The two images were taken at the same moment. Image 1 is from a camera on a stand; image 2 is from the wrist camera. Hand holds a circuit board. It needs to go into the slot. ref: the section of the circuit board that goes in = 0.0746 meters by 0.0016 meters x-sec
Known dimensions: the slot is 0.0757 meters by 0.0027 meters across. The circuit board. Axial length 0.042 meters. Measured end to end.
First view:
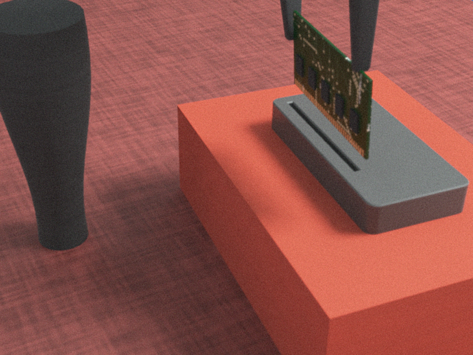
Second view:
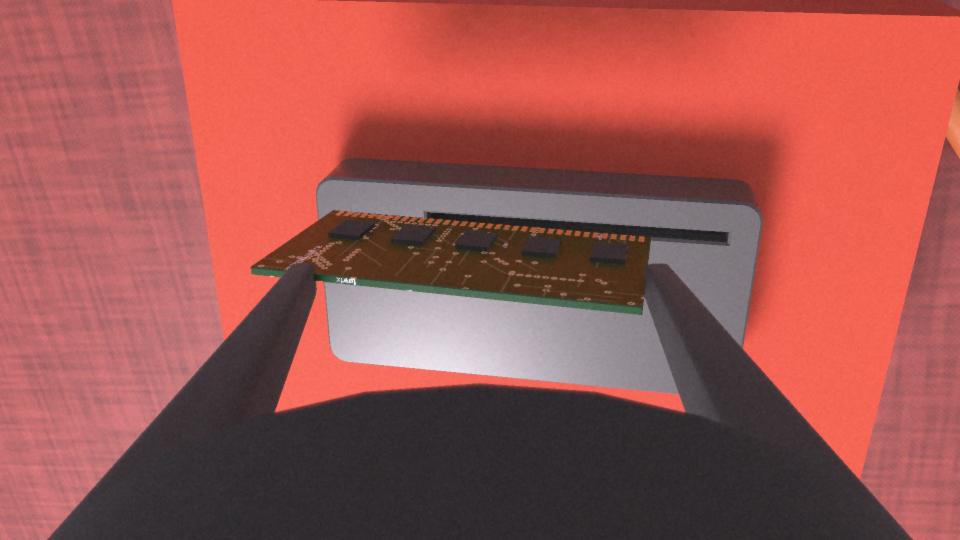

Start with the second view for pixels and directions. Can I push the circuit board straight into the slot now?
Not yet. Tilt the circuit board's tail end 4 deg right and 5 deg farther from the camera, pivoting on its leading end. Move the circuit board 20.1 mm right and 2.4 mm farther from the camera. Then guide it straight in.
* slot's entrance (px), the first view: (321, 133)
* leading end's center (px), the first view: (328, 118)
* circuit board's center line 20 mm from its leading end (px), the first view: (329, 83)
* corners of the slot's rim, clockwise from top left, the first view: (288, 102), (292, 102), (358, 169), (354, 170)
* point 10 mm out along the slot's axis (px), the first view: (322, 116)
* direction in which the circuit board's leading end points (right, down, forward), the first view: [0.06, 0.78, 0.62]
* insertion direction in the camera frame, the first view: [-0.01, 0.84, 0.55]
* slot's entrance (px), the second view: (573, 227)
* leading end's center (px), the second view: (485, 226)
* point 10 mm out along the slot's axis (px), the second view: (569, 243)
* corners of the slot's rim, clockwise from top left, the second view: (428, 213), (726, 233), (725, 243), (428, 222)
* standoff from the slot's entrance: 20.1 mm
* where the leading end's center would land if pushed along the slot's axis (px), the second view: (499, 195)
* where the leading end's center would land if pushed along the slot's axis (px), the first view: (325, 153)
